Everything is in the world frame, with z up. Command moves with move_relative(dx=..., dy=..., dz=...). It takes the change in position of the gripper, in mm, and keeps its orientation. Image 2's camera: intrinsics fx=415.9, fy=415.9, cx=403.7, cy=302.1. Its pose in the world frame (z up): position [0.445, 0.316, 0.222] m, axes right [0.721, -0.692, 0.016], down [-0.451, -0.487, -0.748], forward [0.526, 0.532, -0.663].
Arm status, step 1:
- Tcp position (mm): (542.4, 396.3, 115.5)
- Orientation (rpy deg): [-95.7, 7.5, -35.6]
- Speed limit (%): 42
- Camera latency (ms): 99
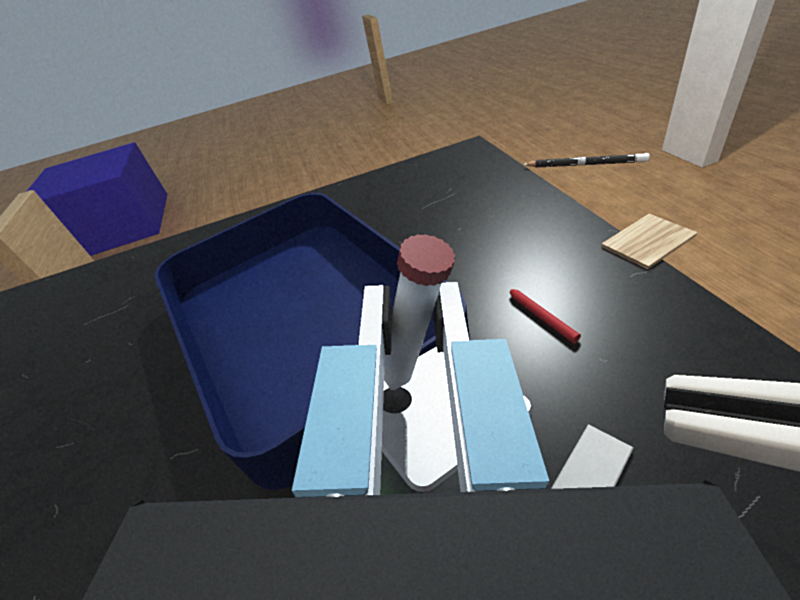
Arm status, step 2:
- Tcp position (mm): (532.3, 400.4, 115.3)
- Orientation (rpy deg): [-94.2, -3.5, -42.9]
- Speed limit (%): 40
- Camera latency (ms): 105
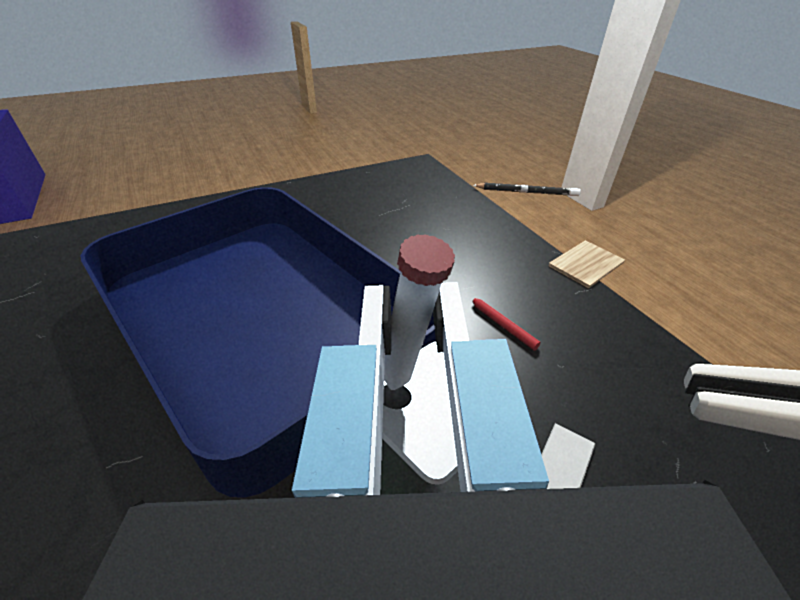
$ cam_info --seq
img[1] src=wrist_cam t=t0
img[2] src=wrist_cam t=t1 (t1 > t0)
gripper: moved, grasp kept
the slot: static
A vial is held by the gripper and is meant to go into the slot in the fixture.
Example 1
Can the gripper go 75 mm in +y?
move_relative(dx=0.0, dy=75.0, dz=0.0)
